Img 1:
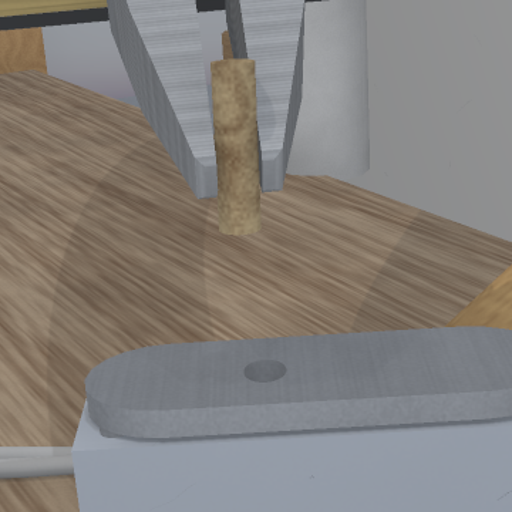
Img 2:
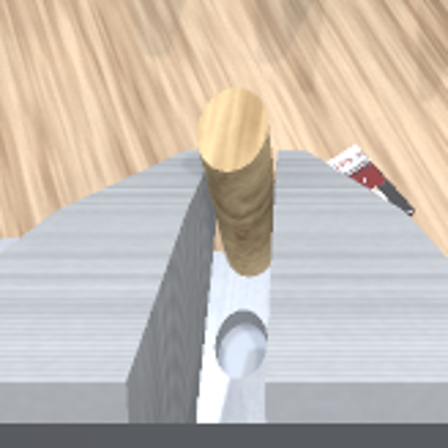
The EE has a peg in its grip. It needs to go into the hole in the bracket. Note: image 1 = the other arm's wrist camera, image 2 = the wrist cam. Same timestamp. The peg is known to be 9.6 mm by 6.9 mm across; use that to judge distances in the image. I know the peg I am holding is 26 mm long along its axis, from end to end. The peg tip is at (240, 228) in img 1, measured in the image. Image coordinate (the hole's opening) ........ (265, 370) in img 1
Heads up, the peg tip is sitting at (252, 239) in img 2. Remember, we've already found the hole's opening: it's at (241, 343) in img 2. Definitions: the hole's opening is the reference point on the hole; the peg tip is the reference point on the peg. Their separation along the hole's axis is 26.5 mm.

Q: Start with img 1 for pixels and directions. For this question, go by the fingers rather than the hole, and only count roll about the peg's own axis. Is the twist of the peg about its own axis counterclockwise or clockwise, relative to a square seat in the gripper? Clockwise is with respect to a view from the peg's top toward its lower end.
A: Clockwise

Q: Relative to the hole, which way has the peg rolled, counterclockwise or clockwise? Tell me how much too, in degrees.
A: Clockwise, 2°

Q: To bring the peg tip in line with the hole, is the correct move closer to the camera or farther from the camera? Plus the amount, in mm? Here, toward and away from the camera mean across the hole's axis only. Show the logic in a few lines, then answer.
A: Img 1: lower end at (240, 228), hole at (265, 370)
Img 2: lower end at (252, 239), hole at (241, 343)
Let g be the gap along the axis, d the offset away from img 1's camera, and s the offset to the right in img 1
s ≈ -2.6 mm
In img 1 it looks 23.4 mm out along the axis: 0.92 g + 0.39 d = 23.4
In img 2 it looks 11.7 mm out along the axis: 0.37 g - 0.9 d + 0.23 s = 11.7
Solving: g = 26.6 mm, d = -2.7 mm
=> Farther, 2.7 mm

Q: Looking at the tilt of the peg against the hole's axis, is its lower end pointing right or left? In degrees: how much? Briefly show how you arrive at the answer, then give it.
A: Lower end at (240, 228)
20 mm back along its center line: (234, 102)
If it were straight, that would be at (231, 104)
The difference has a component of 2.8 px right
At about 6.39 px/mm, that's 2.8 / 6.39 = 0.4 mm
Its top leans asin(0.4 / 20) = 1° that way, so its lower end points left
=> Left, 1°

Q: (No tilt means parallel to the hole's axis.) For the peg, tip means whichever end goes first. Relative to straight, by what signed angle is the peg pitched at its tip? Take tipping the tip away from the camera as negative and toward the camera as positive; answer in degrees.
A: +4°

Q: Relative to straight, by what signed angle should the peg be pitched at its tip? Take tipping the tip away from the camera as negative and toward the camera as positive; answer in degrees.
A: -4°

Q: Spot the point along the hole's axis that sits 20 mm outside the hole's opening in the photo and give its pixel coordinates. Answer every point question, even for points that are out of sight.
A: (258, 260)

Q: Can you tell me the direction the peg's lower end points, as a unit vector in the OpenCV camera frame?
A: [0.04, 0.93, 0.36]

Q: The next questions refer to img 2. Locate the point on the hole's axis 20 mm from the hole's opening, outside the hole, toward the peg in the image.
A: (232, 281)

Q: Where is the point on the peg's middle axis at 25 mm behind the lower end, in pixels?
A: (233, 134)

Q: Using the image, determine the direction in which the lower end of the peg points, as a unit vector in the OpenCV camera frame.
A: [0.04, 0.59, 0.81]

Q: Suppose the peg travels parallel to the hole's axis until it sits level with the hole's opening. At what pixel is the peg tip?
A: (261, 327)

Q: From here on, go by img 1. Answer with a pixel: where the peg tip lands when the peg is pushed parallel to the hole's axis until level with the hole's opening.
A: (250, 377)
